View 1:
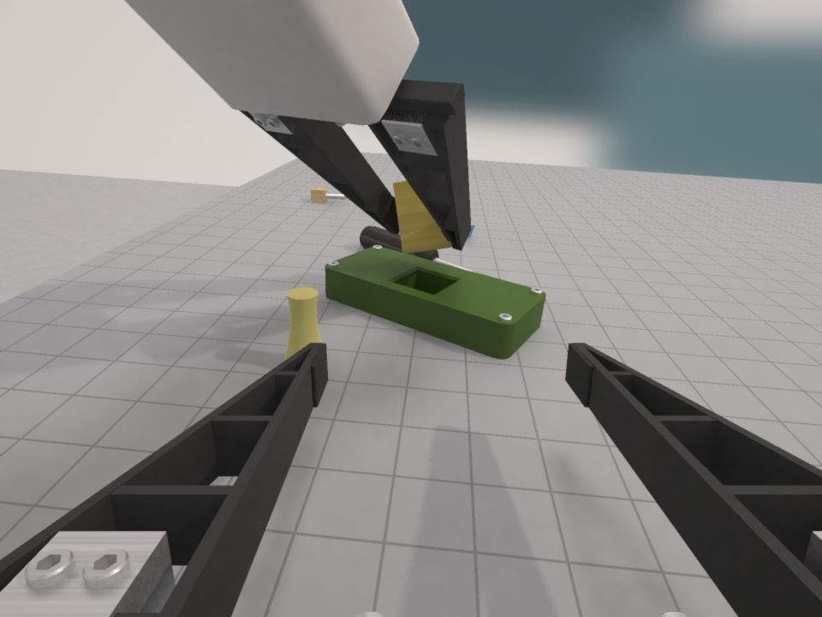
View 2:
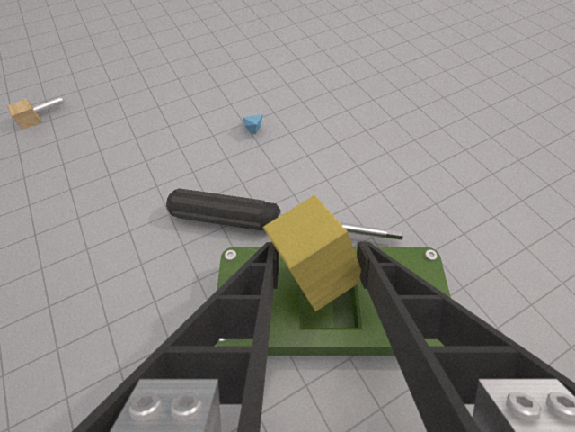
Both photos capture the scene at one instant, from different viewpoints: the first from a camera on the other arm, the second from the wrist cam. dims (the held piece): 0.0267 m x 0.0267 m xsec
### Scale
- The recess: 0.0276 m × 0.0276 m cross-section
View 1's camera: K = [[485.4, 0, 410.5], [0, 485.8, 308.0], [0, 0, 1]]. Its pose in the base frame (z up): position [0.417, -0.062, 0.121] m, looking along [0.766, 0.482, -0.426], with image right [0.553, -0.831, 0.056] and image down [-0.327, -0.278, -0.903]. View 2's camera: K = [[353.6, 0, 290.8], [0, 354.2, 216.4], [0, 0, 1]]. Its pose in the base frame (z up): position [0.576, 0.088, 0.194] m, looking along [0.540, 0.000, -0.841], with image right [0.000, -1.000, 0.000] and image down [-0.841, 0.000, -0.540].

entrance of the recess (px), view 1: [424, 279]
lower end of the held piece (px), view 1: [428, 249]
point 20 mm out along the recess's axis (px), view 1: [427, 245]
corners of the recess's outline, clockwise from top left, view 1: [391, 280], [417, 267], [458, 278], [433, 293]
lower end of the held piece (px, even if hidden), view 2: [326, 275]
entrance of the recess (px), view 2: [329, 299]
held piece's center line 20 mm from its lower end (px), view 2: [314, 253]
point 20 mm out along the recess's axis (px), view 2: [333, 284]
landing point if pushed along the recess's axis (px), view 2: [323, 287]
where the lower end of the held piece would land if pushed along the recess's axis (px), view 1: [426, 275]
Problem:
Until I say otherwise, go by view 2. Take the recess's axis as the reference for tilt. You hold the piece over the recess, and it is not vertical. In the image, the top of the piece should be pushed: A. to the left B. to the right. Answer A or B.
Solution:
B
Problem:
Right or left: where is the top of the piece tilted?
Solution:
left
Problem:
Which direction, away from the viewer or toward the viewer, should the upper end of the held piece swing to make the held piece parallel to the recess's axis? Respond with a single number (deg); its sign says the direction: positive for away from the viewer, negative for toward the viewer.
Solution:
-3
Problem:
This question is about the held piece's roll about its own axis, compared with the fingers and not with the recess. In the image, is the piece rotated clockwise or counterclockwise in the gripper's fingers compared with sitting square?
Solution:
counterclockwise
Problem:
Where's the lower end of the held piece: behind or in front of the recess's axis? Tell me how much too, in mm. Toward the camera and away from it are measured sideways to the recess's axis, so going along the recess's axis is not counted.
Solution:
5.4 mm behind
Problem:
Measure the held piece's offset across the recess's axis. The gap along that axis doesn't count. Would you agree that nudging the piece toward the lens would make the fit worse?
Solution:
No
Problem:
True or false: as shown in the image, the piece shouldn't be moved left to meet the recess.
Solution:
True
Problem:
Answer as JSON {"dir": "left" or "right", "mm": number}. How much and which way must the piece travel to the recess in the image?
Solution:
{"dir": "right", "mm": 4.3}
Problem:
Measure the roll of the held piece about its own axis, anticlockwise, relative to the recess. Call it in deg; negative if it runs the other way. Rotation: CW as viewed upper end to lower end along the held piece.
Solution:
28
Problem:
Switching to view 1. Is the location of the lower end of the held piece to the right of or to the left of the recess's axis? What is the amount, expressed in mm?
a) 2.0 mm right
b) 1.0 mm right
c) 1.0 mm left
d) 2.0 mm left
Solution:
b
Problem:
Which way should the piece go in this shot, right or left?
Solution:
It should go left.
